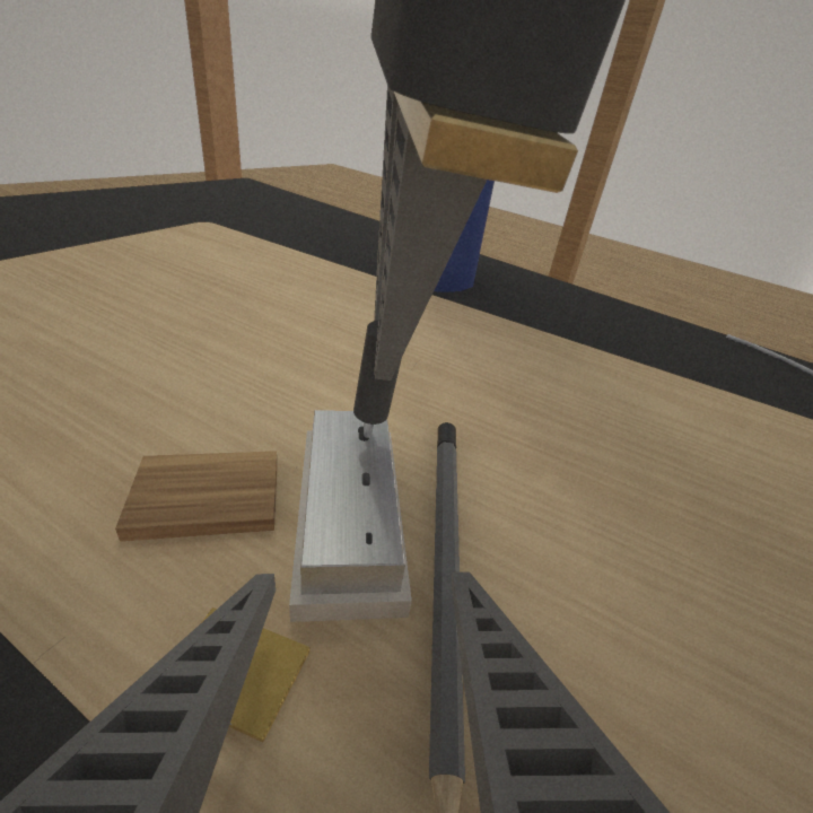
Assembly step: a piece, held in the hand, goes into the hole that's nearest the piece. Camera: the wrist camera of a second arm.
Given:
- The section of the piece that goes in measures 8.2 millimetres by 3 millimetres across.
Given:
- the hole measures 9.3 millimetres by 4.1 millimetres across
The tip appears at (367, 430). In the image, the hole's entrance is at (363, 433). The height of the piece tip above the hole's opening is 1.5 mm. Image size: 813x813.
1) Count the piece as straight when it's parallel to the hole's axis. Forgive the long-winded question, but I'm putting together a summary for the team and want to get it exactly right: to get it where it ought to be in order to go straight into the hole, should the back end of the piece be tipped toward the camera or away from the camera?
Away
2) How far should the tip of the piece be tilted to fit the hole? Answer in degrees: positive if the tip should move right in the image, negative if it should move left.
+5°
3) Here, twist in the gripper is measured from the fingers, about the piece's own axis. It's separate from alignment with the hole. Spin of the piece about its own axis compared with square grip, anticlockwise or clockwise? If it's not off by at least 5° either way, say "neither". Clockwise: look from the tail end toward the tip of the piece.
neither
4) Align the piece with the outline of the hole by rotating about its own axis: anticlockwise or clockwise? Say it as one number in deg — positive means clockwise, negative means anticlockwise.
-1
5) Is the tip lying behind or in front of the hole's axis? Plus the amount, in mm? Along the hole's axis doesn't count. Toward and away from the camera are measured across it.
0.0 mm
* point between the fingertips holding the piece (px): (381, 358)
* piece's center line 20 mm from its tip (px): (375, 390)
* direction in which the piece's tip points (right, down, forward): [-0.20, 0.75, 0.63]
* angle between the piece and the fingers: 0°
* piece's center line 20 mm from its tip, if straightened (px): (371, 386)
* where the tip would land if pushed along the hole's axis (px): (367, 433)
